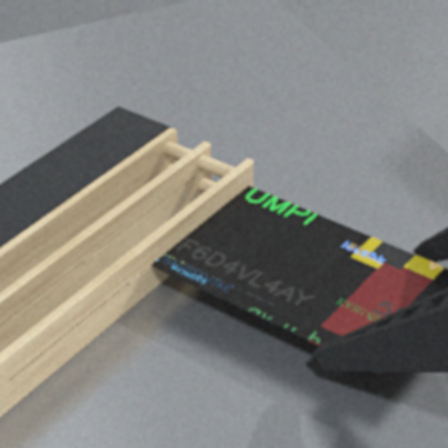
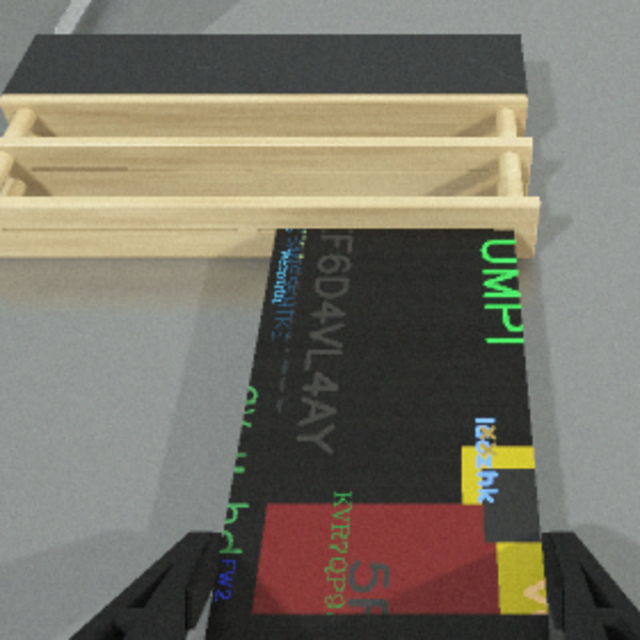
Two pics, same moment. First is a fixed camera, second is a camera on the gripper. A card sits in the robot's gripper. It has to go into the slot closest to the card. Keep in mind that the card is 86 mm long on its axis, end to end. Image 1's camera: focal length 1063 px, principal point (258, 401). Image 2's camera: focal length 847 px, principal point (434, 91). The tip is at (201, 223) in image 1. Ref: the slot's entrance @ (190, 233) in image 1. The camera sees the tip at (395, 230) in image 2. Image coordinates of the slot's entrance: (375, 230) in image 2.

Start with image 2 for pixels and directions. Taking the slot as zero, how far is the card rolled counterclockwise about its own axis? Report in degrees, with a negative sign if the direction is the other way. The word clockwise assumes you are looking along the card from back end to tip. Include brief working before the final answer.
Across its tip, its midline runs from (282, 230) to (507, 230)
Matched to the slot, that would run from (282, 230) to (507, 230)
So it's rolled about 0°
Answer: 0
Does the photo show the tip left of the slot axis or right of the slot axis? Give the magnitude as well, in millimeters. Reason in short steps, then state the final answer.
Tip at (395, 230), slot at (375, 230)
Gap along the axis ≈ 1.4 mm
Pushed straight in, it lands at (395, 225)
Its miss has a component of 19.7 px right
Scale that way ≈ 4.36 px/mm
Offset = 19.7 / 4.36 = 4.5 mm
Answer: right, 4.5 mm
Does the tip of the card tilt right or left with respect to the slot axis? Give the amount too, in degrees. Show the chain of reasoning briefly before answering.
Tip at (395, 230)
50 mm back along its center line: (385, 445)
If it were straight, that would be at (385, 444)
The difference has a component of 0.4 px right
At about 5.45 px/mm, that's 0.4 / 5.45 = 0.1 mm
Its back end leans asin(0.1 / 50) = 0° that way
Answer: 0°
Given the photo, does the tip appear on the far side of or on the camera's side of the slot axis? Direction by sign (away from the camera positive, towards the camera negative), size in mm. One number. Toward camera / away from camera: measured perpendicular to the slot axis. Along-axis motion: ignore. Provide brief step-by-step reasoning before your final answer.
Image 2: tip at (395, 230), slot at (375, 230)
Image 1: tip at (201, 223), slot at (190, 233)
Let g be the gap along the axis, d the offset away from image 2's camera, and s the offset to the right in image 2
s ≈ 4.5 mm
In image 2 it looks -0.3 mm out along the axis: 0.78 g + 0.63 d - 0.01 s = -0.3
In image 1 it looks -4.6 mm across the axis (down is positive): 0.77 d - 0.64 s = -4.6
Solving: g = 1.5 mm, d = -2.2 mm
Answer: -2.2
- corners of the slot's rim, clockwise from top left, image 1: (140, 272), (235, 195), (235, 198), (140, 275)
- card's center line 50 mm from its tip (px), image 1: (327, 279)
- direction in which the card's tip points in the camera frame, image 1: [-0.82, -0.42, 0.39]
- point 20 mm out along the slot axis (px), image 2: (370, 304)
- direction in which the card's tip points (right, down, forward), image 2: [0.00, -0.67, 0.74]
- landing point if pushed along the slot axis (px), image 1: (198, 222)
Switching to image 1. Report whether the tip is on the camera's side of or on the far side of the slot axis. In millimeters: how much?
far side, 2.0 mm
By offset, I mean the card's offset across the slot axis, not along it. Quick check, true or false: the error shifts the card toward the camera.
False
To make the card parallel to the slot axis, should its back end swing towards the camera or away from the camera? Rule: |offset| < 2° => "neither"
neither
